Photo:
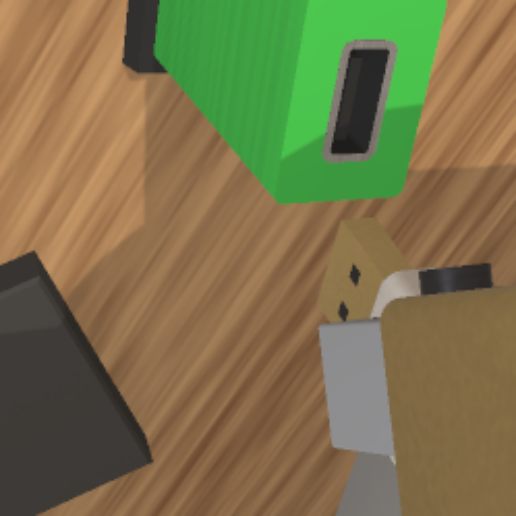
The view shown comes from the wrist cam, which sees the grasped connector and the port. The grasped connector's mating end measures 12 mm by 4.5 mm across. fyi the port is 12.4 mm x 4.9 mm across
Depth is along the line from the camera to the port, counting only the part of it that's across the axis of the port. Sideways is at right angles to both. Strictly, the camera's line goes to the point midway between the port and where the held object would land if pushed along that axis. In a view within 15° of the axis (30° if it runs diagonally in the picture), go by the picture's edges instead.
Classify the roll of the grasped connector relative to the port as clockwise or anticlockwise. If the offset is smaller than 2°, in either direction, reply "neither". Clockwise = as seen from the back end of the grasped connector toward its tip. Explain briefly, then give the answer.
Across its tip, its midline runs from [327, 261] to [362, 258]
Matched to the port, that would run from [327, 261] to [362, 258]
So it's rolled about 0°
Answer: neither

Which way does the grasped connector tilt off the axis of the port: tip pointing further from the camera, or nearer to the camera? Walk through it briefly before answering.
If it were straight, the grasped connector would be seen about 43° from end-on
It's seen about 49° from end-on
Its back end leans 49 - 43 = 6° further from the camera, so its tip points nearer to the camera
Answer: nearer

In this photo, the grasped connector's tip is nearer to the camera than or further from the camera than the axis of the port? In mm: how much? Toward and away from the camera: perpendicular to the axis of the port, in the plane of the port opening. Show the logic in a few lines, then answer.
Tip at [345, 259], port at [359, 102]
Gap along the axis ≈ 4.9 mm
Pushed straight in, it lands at [326, 237]
Its miss has a component of 74.5 px further from the camera
Scale that way ≈ 6.9 px/mm
Offset = 74.5 / 6.9 = 10.8 mm
Answer: further, 10.8 mm

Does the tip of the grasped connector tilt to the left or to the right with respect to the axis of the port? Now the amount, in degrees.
right, 5°
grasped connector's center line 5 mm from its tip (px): [364, 287]
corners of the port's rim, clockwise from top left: [350, 48], [390, 48], [367, 153], [329, 154]
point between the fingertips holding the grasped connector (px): [419, 372]
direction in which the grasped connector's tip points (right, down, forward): [-0.44, -0.67, 0.59]
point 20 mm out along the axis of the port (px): [451, 191]
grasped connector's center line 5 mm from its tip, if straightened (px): [365, 283]
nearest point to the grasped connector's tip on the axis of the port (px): [380, 122]
